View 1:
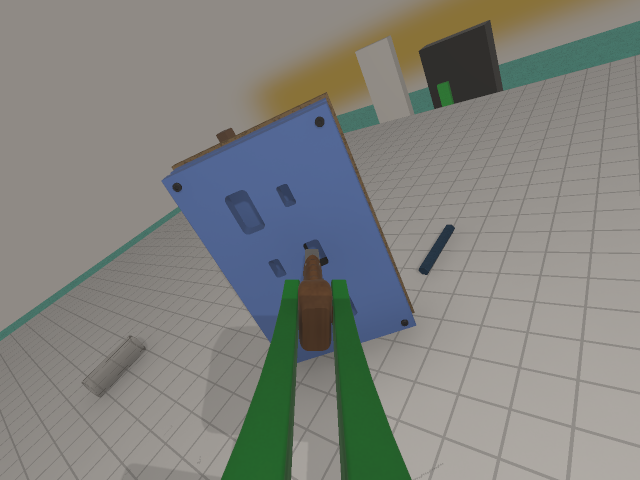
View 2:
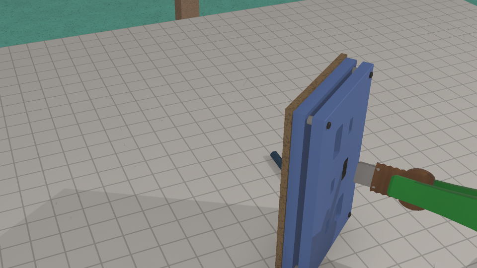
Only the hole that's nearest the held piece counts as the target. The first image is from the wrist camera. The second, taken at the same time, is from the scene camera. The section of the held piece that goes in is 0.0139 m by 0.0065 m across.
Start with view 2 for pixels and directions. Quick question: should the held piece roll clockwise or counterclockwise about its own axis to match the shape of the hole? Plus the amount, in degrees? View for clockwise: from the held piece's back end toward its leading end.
counterclockwise, 24°

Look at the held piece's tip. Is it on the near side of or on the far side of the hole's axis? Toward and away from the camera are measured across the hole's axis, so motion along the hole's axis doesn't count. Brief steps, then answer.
View 2: leading end at [356, 171], hole at [344, 168]
View 1: leading end at [311, 260], hole at [316, 253]
Let g be the gap along the axis, d the offset away from view 2's camera, and s the offset downward in view 2
s ≈ -0.7 mm
In view 2 it looks 7.8 mm out along the axis: 0.97 g + 0.23 d = 7.8
In view 1 it looks -2.1 mm across the axis (right is positive): 0.97 d - 0.23 s = -2.1
Solving: g = 8.6 mm, d = -2.3 mm
=> near side

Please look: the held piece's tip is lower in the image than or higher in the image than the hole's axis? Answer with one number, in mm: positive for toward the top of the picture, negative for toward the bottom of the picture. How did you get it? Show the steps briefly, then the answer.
Leading end at [356, 171], hole at [344, 168]
Gap along the axis ≈ 8.6 mm
Pushed straight in, it lands at [344, 167]
Its miss has a component of 1.1 px toward the top of the picture
Scale that way ≈ 1.49 px/mm
Offset = 1.1 / 1.49 = 0.7 mm
=> +0.7
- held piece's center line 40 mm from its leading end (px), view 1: [315, 315]
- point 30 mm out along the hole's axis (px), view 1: [316, 289]
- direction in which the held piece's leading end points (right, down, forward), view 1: [-0.02, -0.45, 0.89]
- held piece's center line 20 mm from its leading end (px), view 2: [386, 180]
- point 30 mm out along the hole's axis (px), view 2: [388, 183]
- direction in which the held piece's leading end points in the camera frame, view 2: [-0.89, -0.26, 0.38]
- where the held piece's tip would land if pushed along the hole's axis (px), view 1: [311, 251]
